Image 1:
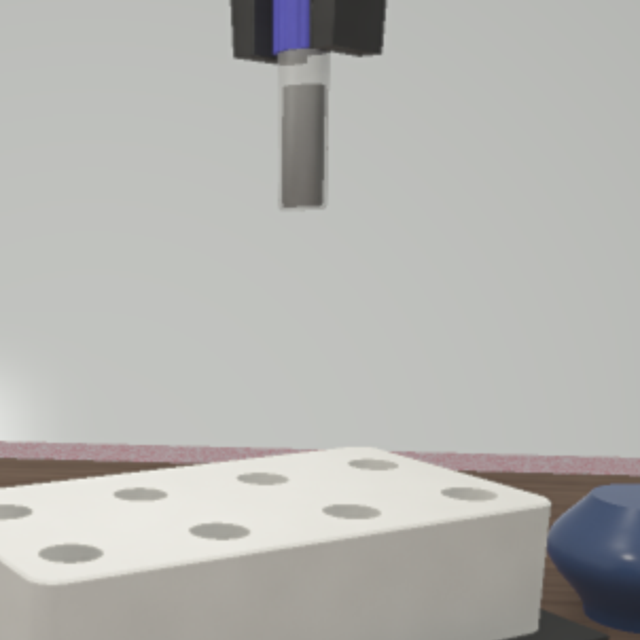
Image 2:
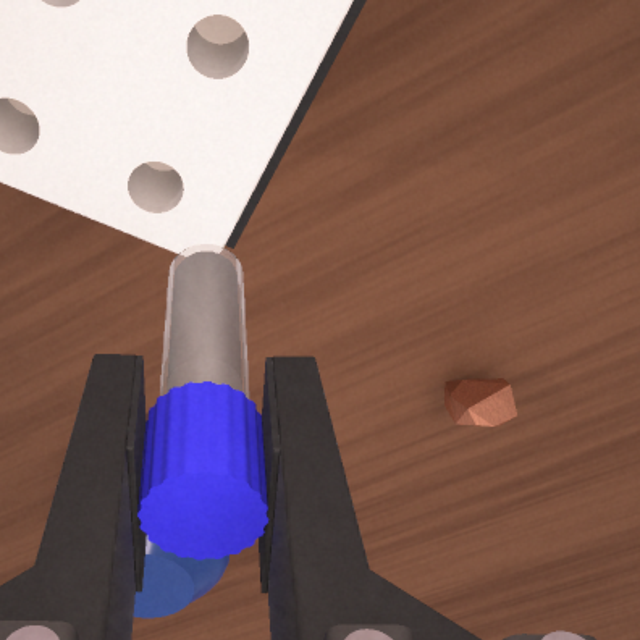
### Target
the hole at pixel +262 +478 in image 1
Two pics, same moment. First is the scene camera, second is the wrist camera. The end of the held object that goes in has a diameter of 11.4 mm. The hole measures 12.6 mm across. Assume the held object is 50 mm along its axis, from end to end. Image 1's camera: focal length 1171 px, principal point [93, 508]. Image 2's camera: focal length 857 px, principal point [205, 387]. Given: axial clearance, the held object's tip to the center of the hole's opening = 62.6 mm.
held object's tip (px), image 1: [302, 210]
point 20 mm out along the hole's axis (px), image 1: [265, 396]
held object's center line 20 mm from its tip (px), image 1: [303, 121]
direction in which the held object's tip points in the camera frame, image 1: [0.03, 0.97, 0.24]
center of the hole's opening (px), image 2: [217, 47]
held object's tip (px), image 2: [205, 273]
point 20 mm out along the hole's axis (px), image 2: [214, 83]
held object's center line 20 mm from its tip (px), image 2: [205, 351]
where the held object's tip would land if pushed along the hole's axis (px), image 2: [218, 114]
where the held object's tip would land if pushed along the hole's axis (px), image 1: [291, 468]

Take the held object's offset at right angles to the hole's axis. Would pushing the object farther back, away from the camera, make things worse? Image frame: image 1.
Yes

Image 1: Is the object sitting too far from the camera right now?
Yes

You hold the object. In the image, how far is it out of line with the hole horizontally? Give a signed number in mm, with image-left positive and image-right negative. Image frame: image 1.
-7 mm

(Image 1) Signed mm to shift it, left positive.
7 mm

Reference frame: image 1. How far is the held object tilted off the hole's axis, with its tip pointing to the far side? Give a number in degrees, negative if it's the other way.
-1

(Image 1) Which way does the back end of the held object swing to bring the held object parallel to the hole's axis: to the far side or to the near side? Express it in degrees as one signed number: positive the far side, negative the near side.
-1

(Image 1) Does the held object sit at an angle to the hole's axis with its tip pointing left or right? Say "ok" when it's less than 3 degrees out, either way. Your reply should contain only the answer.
ok

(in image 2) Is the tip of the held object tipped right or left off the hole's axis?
left

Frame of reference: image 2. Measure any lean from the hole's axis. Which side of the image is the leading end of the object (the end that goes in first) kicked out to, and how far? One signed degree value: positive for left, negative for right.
2°

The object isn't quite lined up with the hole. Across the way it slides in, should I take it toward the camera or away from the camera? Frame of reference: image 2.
toward

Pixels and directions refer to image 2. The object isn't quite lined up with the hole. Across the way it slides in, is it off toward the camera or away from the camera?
away
